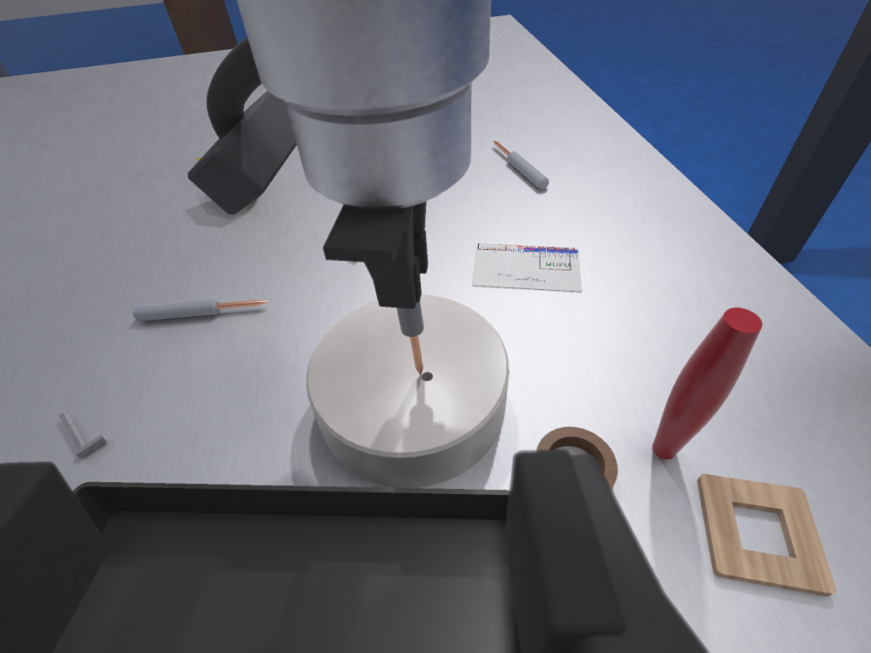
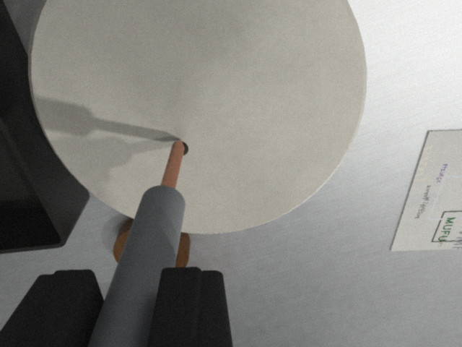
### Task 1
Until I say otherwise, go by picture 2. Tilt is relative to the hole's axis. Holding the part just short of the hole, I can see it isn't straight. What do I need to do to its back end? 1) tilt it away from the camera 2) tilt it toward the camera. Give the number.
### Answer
1

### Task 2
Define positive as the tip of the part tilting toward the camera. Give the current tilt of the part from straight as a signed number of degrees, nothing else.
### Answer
-2

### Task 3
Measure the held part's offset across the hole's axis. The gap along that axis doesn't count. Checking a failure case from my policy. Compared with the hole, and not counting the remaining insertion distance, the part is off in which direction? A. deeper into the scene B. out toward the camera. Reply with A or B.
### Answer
B

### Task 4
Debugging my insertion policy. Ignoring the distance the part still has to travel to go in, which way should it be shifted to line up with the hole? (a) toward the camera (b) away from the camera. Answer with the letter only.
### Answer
b
